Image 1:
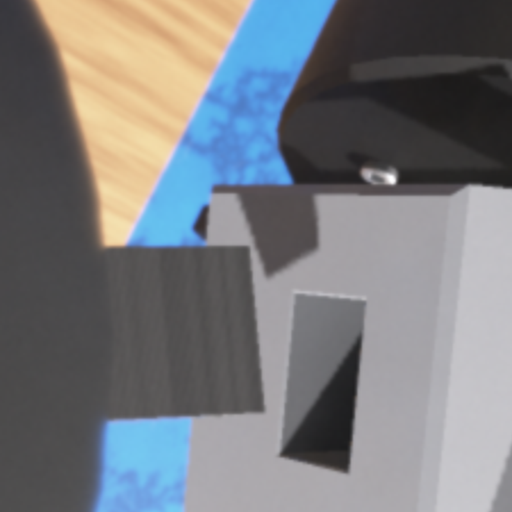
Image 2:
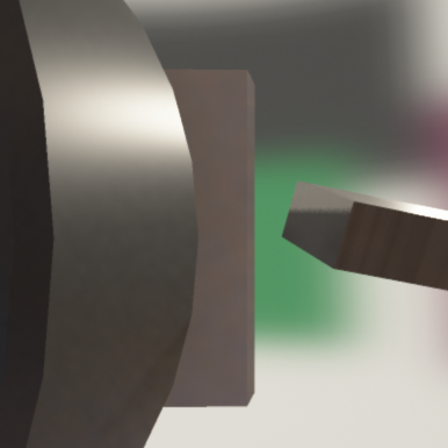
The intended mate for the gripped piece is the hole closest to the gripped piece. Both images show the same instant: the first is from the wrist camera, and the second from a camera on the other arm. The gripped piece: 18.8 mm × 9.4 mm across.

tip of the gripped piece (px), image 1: (233, 333)
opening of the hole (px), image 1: (319, 379)
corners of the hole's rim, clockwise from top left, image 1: (293, 292), (364, 300), (347, 471), (278, 453)
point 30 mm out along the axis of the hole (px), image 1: (126, 381)
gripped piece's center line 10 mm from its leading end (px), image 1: (157, 335)
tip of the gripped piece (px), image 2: (313, 220)
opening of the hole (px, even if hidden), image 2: (208, 218)
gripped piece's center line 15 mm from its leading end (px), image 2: (408, 239)
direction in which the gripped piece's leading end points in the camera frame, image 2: [-0.98, -0.18, -0.09]
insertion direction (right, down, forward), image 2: [-1.00, 0.00, -0.03]
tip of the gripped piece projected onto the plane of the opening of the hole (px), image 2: (217, 220)
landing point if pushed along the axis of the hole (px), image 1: (320, 334)
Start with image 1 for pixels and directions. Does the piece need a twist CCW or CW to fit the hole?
It needs a 13° twist CW.
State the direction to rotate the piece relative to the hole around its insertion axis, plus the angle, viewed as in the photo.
clockwise, 13°
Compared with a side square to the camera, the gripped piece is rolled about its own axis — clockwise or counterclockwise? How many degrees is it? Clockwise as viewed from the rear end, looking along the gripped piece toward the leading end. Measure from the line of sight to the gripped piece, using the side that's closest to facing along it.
6° counterclockwise
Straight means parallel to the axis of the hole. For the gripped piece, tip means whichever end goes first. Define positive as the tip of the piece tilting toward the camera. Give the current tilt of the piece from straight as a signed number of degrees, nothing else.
11
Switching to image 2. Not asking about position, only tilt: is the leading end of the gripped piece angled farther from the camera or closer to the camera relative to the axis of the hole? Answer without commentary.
closer
